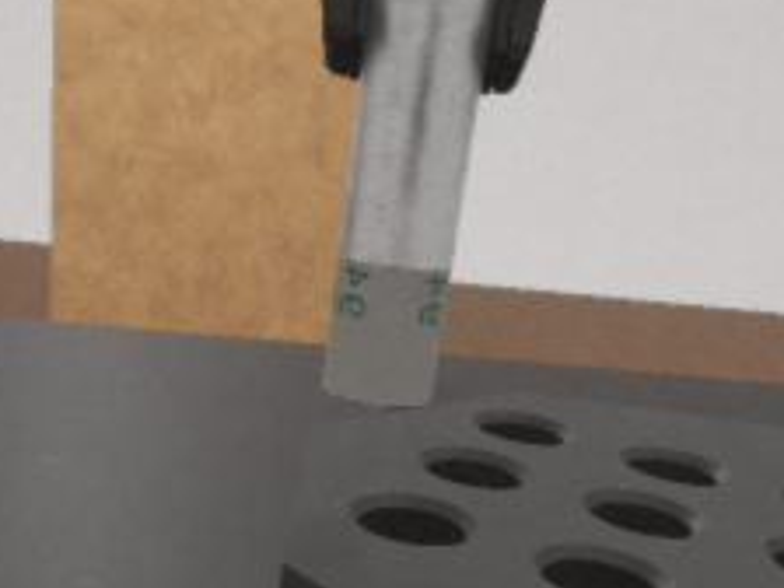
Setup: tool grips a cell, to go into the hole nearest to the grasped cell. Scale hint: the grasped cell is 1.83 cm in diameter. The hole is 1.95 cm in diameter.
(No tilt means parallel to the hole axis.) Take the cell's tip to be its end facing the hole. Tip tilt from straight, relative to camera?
4° toward the camera.
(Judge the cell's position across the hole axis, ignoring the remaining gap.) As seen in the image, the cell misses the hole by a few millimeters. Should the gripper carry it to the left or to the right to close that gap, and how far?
To the right, 9.8 mm
